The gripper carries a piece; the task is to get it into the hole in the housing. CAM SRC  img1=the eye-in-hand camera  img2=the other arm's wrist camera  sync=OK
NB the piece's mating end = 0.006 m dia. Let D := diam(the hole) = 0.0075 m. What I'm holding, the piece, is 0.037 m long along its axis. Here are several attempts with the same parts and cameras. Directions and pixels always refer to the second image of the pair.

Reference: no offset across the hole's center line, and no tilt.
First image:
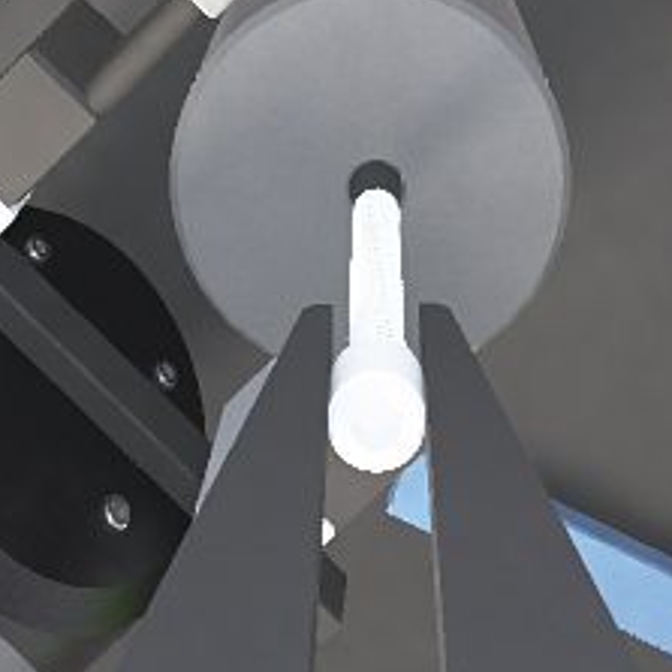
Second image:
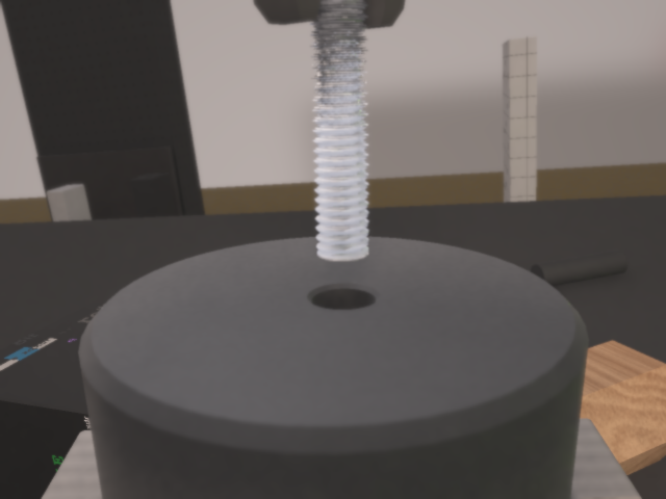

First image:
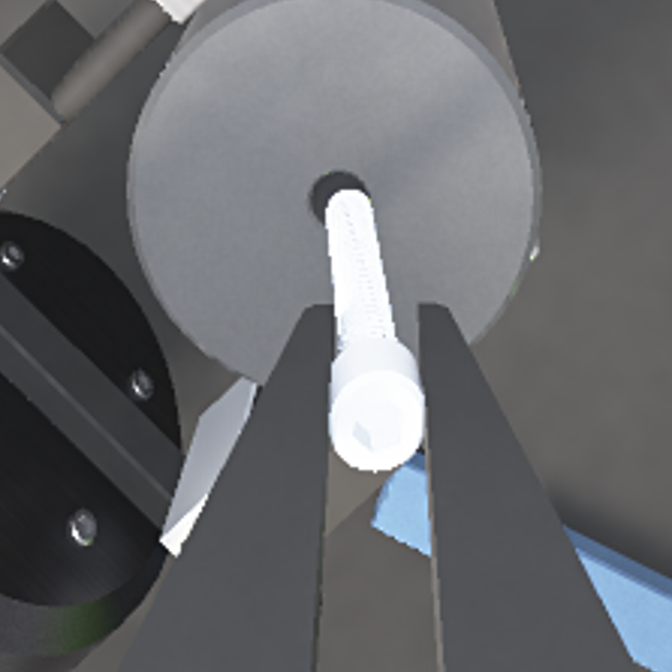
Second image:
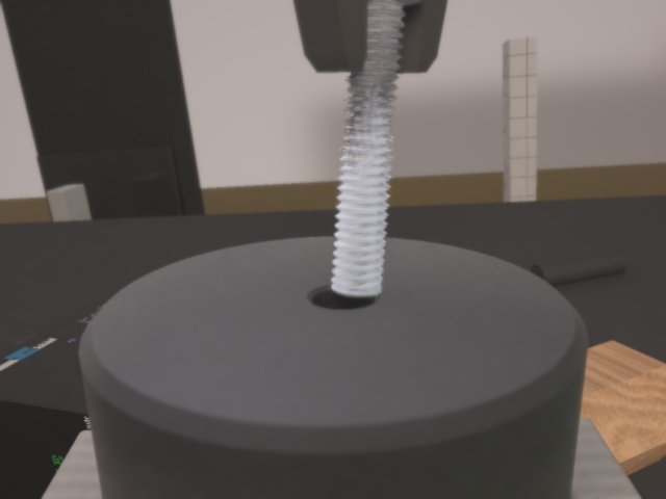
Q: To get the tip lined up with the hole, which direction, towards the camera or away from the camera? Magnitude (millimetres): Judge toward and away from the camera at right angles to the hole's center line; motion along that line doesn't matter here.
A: 0 mm
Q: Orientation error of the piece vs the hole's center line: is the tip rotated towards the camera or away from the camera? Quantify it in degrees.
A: Towards, 5°
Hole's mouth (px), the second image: (343, 295)
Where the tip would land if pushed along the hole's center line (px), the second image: (356, 294)
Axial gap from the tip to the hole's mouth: 0 mm

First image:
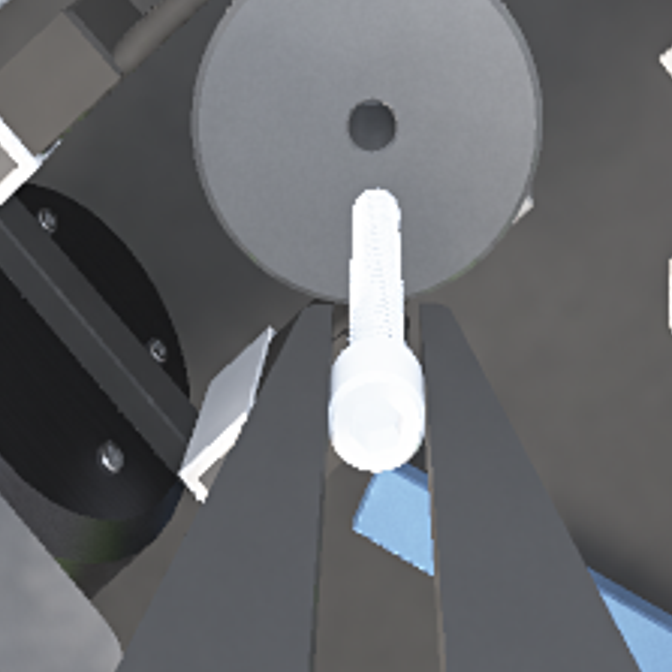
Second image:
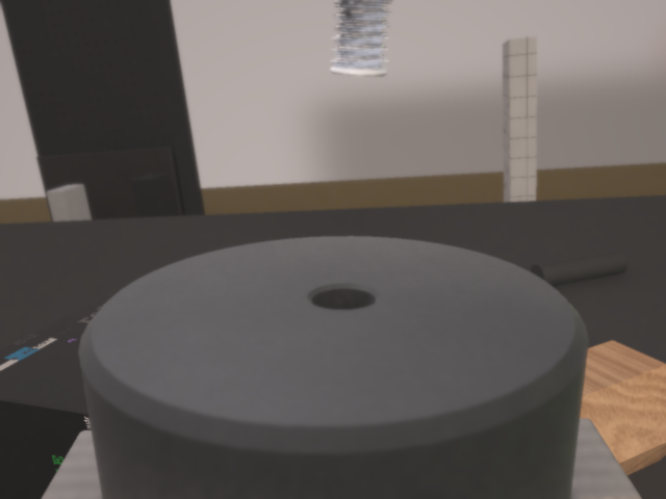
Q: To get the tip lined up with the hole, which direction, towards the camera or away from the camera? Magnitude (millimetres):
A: Away, 1 mm
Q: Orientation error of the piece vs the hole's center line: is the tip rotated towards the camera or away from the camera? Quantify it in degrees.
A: Away, 4°
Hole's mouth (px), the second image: (343, 295)
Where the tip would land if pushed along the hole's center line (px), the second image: (360, 299)
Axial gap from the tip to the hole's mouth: 25 mm

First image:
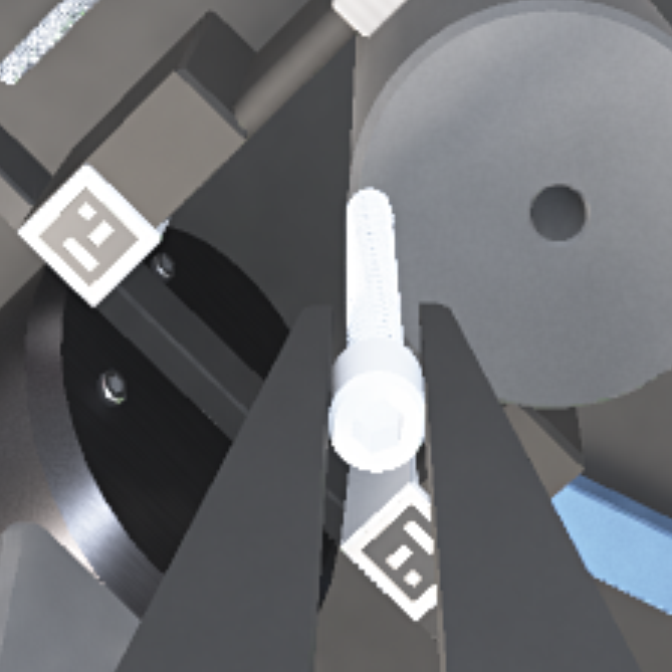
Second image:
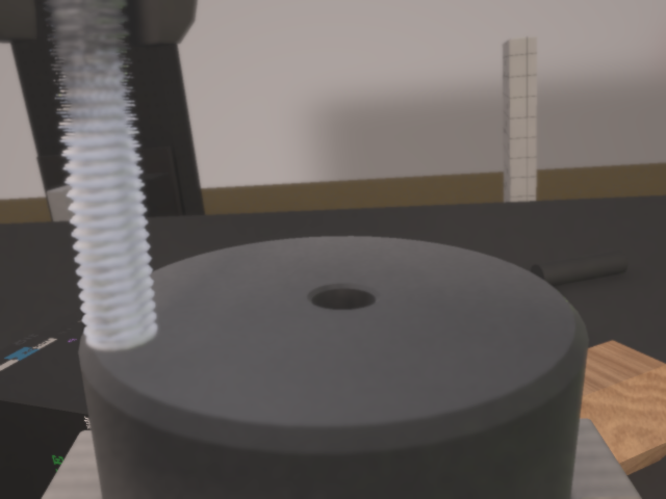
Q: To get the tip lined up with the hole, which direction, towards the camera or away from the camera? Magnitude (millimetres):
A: Away, 13 mm
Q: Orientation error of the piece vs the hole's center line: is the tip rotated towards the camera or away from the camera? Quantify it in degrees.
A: Towards, 1°
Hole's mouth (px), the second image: (343, 295)
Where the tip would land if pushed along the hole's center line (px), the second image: (126, 366)
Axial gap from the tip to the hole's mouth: 3 mm

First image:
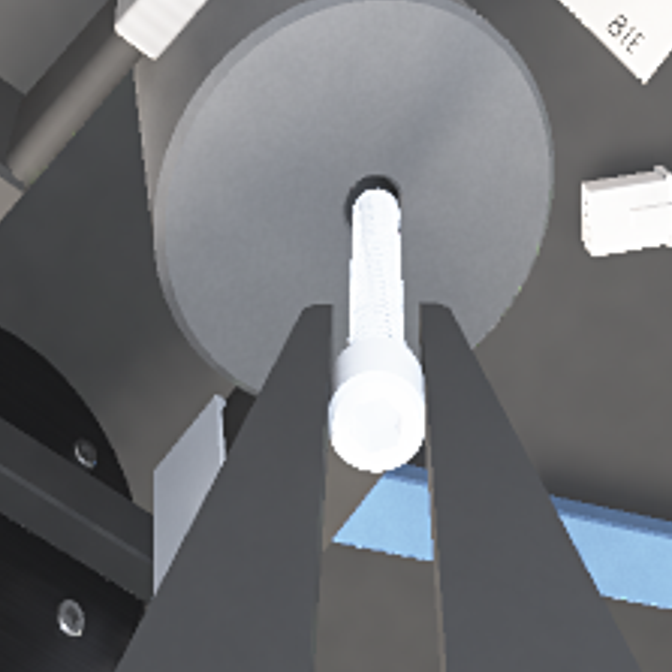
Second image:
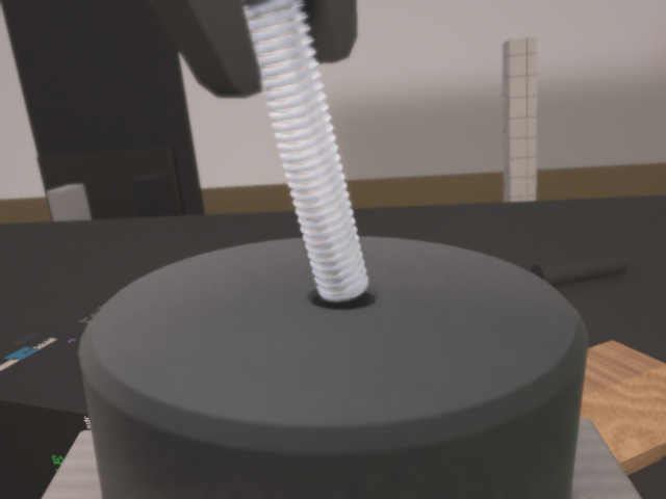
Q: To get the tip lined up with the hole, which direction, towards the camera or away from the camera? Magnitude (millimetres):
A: 0 mm
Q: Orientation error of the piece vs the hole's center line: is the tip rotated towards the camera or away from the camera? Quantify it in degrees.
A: Away, 11°
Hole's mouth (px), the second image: (343, 295)
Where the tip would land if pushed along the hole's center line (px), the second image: (344, 295)
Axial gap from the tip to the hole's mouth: 1 mm
